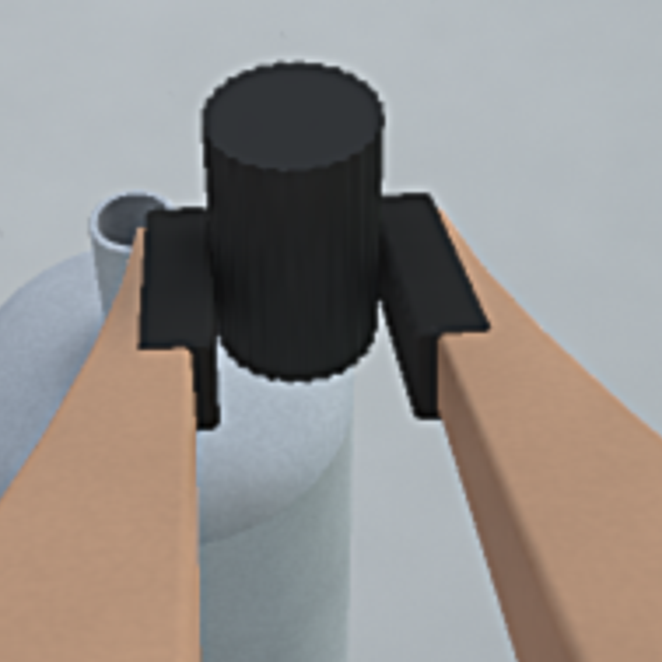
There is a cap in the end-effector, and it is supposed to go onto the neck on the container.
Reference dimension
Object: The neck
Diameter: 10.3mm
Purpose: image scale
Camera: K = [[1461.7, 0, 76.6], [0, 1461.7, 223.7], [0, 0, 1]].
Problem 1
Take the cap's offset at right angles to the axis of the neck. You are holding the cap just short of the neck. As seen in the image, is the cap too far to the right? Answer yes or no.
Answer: Yes
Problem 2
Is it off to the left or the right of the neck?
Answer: right
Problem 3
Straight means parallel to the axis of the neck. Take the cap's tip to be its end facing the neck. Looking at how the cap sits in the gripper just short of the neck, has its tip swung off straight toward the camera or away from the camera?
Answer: Its tip has swung 4° toward the camera.
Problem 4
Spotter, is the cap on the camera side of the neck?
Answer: Yes
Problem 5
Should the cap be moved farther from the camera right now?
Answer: Yes
